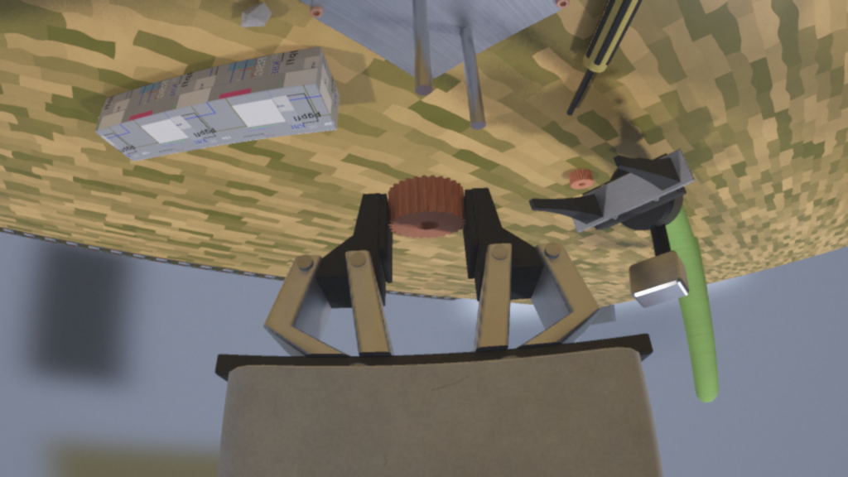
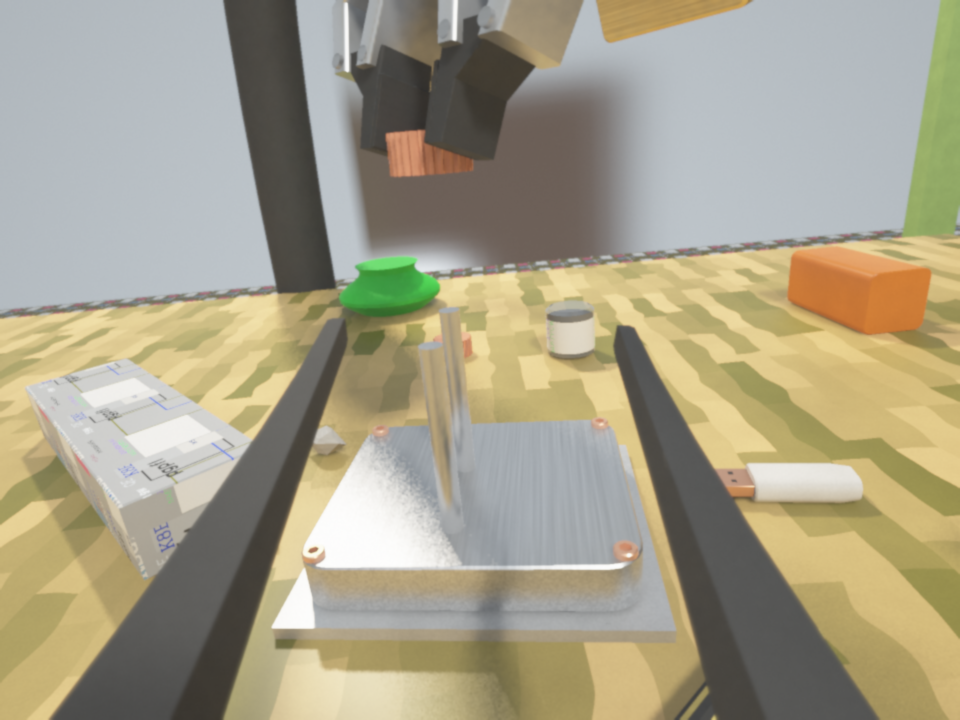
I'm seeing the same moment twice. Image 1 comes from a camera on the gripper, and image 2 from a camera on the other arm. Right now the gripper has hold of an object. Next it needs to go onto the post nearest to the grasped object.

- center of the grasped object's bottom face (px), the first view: (425, 192)
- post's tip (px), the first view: (423, 90)
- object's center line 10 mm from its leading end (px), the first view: (427, 220)
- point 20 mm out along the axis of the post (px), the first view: (425, 134)
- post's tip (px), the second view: (448, 309)
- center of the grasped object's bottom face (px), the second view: (432, 172)
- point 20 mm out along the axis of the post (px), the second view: (442, 248)
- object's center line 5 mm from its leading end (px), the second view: (430, 155)
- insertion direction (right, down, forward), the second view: [0.09, 0.93, 0.35]
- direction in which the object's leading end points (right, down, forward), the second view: [0.07, 0.94, 0.34]
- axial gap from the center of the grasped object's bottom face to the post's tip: 43 mm
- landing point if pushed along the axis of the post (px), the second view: (447, 309)
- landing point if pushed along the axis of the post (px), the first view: (421, 90)
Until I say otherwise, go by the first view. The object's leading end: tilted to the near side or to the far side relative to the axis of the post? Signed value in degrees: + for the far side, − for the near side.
1
